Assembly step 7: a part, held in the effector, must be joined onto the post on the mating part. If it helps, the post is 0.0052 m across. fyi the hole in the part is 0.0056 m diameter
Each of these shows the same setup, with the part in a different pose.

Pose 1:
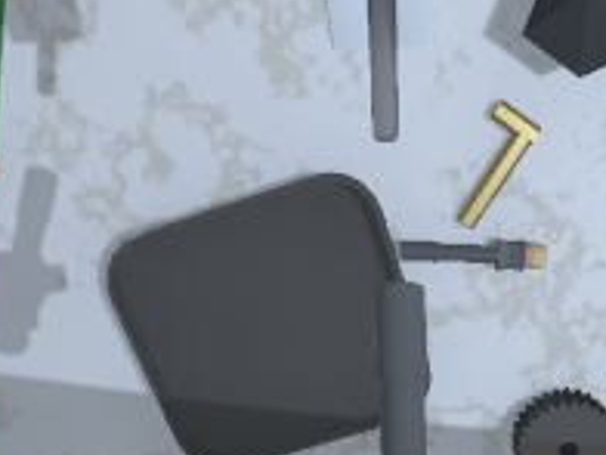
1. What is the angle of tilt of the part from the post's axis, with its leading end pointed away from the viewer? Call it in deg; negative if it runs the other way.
14
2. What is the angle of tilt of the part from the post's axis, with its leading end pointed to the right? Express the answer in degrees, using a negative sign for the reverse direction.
0
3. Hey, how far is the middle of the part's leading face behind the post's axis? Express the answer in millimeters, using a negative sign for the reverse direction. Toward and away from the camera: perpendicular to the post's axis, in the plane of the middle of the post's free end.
-2.8

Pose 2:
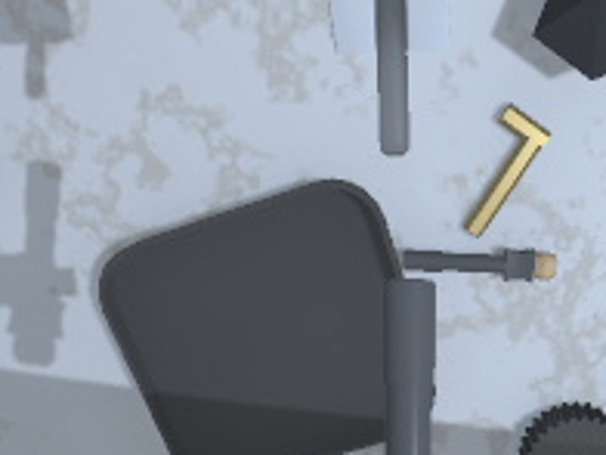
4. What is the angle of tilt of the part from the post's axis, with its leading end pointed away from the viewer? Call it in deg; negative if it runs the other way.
0
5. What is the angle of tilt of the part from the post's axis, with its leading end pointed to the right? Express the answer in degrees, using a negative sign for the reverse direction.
2
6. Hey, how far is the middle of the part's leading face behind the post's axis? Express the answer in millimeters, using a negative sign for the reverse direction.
3.1
